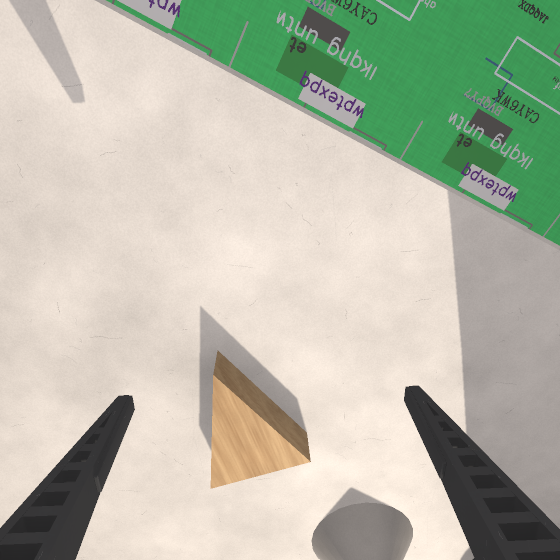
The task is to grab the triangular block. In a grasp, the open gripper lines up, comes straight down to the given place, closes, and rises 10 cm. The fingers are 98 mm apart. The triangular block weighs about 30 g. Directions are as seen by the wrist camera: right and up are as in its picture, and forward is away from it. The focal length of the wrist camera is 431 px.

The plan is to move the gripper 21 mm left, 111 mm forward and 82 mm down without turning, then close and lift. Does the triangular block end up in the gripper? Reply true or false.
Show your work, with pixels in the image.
Open fingertips: (161, 483) and (319, 477)
Their height above the table: 8 mm
Way in: clear.
Between the pads: nothing. They close 8 mm to the side of it.
Answer: false

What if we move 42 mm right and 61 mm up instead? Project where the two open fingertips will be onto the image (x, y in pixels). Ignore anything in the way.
(250, 231) and (518, 225)

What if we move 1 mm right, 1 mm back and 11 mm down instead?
(136, 433) and (408, 424)
